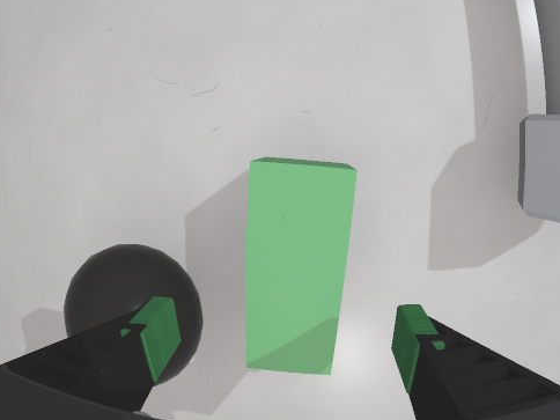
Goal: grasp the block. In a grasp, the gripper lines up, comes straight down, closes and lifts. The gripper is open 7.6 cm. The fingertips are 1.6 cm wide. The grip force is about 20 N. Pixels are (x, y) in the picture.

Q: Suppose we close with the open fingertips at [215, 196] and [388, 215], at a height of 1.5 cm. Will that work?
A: Yes.
